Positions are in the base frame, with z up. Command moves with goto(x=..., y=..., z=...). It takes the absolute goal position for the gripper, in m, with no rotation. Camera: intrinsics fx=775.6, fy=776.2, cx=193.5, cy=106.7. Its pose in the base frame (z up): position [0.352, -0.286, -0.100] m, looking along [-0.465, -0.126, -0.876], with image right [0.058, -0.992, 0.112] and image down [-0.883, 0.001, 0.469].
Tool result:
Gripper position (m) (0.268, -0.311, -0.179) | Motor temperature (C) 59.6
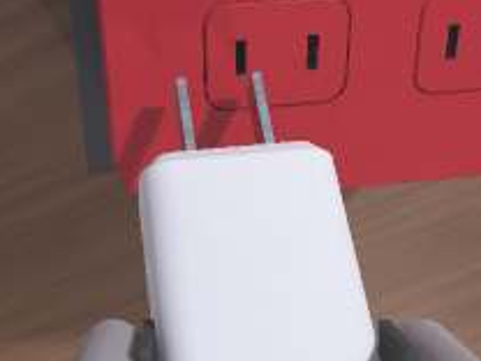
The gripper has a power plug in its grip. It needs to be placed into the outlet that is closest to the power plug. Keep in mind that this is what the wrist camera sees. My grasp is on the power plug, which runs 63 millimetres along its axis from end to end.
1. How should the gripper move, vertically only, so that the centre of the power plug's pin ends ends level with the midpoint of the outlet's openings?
goto(x=0.268, y=-0.311, z=-0.183)

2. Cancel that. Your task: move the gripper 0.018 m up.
goto(x=0.268, y=-0.311, z=-0.161)
